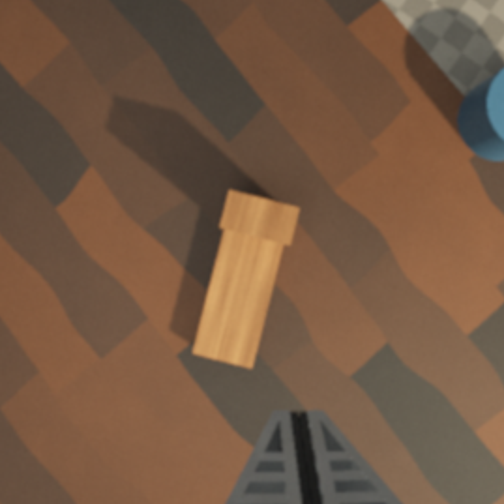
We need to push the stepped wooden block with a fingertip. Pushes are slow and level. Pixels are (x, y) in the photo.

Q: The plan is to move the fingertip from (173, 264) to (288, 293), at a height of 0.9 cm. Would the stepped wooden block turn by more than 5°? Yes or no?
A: Yes
